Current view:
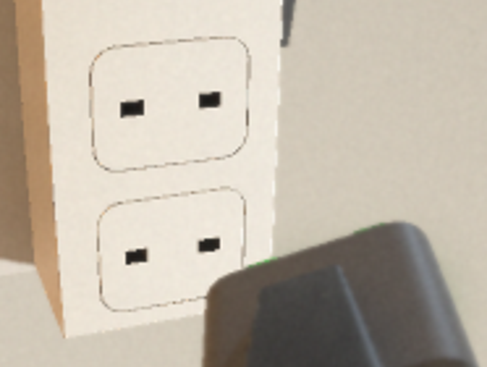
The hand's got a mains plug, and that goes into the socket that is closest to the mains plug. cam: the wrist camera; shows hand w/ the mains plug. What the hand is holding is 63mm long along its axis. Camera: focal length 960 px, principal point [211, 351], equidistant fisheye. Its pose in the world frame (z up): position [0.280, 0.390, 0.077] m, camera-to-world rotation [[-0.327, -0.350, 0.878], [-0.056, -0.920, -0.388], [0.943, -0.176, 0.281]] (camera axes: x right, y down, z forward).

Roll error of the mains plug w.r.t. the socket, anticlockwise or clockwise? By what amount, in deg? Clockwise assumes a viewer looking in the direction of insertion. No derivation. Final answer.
Anticlockwise, 21 degrees
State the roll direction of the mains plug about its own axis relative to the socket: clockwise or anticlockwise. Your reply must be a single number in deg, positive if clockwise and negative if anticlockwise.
-21
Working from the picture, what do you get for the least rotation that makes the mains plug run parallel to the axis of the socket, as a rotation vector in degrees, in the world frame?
[-4, 20, 2]
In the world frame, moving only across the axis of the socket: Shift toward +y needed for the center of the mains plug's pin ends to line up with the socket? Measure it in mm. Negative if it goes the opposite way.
1.0
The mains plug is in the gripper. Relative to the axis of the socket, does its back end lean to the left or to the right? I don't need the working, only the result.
Left
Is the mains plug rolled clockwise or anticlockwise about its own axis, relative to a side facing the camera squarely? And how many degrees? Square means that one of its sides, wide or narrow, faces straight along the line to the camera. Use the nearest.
Anticlockwise, 9 degrees
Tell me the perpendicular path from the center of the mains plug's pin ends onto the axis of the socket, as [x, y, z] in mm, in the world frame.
[-0.2, 1.0, -2.0]
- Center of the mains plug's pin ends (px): [317, 251]
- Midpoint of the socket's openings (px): [171, 104]
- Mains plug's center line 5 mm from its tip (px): [319, 263]
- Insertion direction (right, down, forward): [-0.33, -0.53, 0.78]
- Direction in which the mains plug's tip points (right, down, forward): [0.02, -0.53, 0.85]
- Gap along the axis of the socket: 88.6 mm
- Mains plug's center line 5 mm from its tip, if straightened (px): [328, 263]
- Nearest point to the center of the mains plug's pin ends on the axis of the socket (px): [308, 248]
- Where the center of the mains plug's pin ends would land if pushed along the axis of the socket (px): [178, 107]
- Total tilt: 21 degrees
